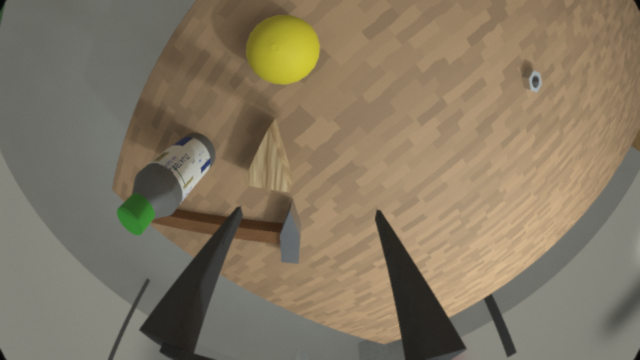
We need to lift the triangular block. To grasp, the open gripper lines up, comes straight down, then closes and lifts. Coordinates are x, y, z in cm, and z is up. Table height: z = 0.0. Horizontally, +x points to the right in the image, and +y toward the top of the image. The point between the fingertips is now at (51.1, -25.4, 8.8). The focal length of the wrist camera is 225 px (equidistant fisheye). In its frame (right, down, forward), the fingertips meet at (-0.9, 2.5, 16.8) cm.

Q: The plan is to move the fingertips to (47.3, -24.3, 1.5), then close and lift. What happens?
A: It's held firmly, and lifts cleanly.

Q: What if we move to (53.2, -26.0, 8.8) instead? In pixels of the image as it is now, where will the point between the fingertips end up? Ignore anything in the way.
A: (335, 219)

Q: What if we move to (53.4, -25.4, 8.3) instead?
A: (338, 209)

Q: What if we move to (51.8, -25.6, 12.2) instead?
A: (316, 248)

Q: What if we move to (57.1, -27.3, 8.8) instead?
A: (381, 231)
